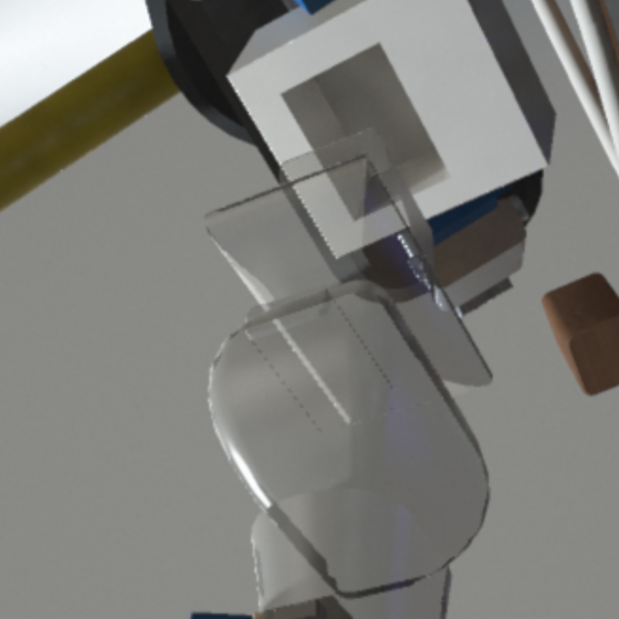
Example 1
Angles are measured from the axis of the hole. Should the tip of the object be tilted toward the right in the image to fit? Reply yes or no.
yes

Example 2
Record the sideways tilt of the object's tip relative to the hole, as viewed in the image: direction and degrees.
Left, 13°

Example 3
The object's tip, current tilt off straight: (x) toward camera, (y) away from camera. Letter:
x

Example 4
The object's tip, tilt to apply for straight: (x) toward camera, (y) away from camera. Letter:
y

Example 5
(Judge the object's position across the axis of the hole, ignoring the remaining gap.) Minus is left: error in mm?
1.6 mm

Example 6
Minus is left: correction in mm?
-1.6 mm

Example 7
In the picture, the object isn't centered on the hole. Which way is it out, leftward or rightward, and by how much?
Rightward, 1.6 mm

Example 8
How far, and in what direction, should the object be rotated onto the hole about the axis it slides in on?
6 degrees counterclockwise

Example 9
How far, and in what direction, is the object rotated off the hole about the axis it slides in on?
6 degrees clockwise

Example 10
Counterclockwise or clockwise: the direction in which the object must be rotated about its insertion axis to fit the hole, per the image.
counterclockwise
